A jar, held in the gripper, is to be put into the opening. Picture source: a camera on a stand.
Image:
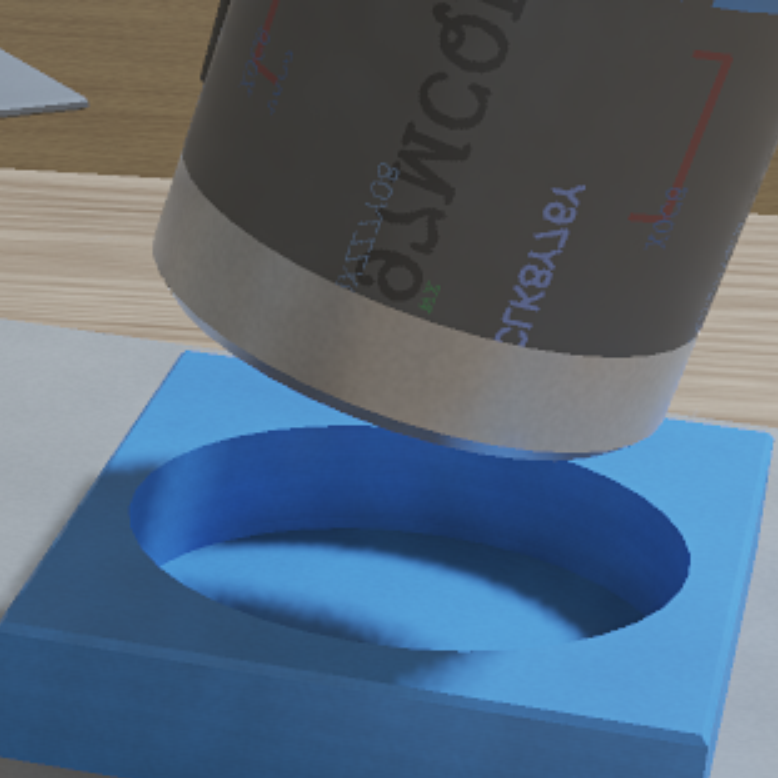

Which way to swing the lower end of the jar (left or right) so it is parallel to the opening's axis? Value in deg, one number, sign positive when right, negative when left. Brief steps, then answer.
Lower end at (402, 338)
30 mm back along its center line: (502, 68)
If it were straight, that would be at (432, 53)
The difference has a component of 71.9 px right
At about 10.23 px/mm, that's 71.9 / 10.23 = 7.0 mm
Its upper end leans asin(7.0 / 30) = 13° that way, so its lower end points left
Answer: 13
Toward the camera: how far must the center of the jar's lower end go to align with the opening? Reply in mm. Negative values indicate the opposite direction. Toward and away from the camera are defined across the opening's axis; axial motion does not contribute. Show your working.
Lower end at (402, 338), opening at (407, 530)
Gap along the axis ≈ 20.2 mm
Pushed straight in, it lands at (384, 520)
Its miss has a component of 7.7 px away from the camera
Scale that way ≈ 3.74 px/mm
Offset = 7.7 / 3.74 = 2.1 mm
Answer: 2.1
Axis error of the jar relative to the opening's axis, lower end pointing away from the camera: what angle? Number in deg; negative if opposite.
1
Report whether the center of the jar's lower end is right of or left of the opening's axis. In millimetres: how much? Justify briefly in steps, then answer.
Lower end at (402, 338), opening at (407, 530)
Gap along the axis ≈ 20.2 mm
Pushed straight in, it lands at (384, 520)
Its miss has a component of 24.5 px left
Scale that way ≈ 9.65 px/mm
Offset = 24.5 / 9.65 = 2.5 mm
Answer: Left, 2.5 mm
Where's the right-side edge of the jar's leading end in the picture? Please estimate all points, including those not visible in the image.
(639, 415)
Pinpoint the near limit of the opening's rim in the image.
(396, 647)
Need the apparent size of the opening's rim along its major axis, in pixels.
562 px
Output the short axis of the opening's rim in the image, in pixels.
219 px
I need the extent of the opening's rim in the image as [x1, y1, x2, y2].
[130, 425, 689, 650]
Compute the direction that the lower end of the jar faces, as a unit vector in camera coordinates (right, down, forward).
[-0.27, 0.85, 0.44]
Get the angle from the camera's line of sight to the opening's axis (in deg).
67°
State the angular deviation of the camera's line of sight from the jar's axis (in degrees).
70°
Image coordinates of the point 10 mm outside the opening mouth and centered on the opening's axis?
(417, 441)
